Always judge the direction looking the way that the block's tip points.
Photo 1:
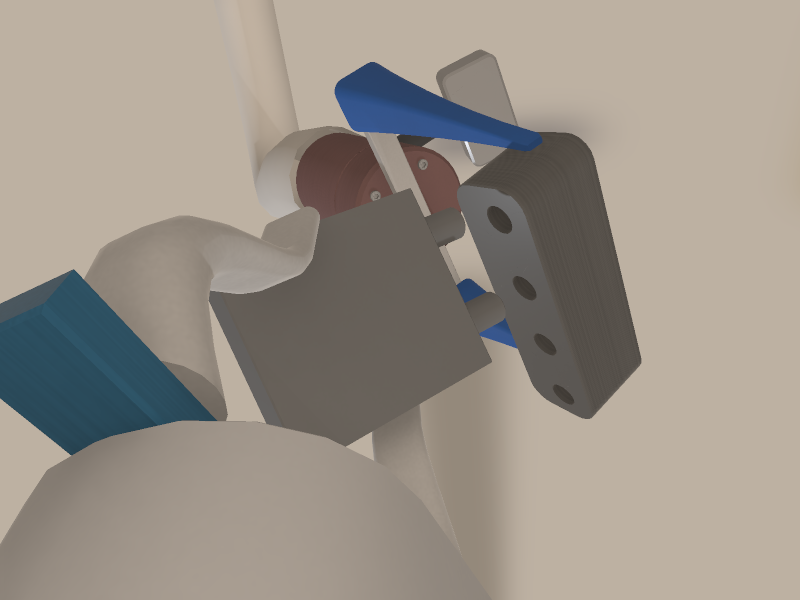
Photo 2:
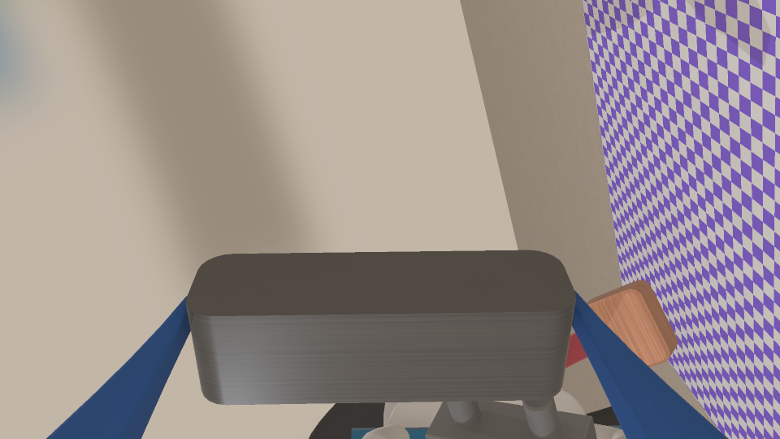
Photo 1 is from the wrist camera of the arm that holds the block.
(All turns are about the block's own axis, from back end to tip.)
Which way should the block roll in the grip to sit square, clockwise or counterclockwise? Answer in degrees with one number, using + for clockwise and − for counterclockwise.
+29
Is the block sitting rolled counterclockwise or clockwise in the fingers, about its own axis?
counterclockwise
